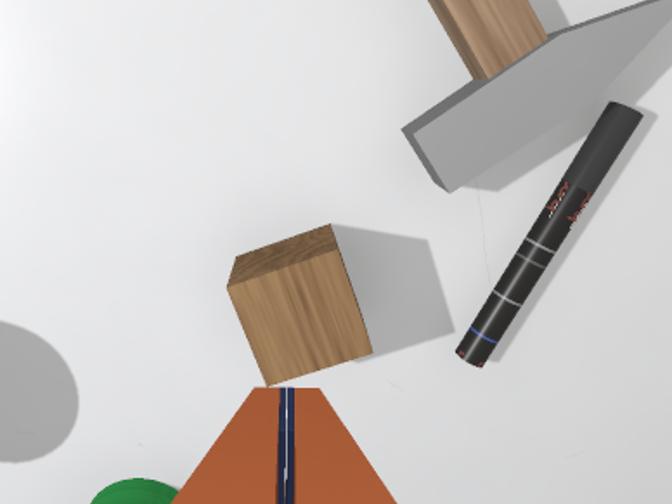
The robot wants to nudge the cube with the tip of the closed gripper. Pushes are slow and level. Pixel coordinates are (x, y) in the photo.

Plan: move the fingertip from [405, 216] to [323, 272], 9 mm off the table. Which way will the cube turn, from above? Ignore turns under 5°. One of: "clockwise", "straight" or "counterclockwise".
straight
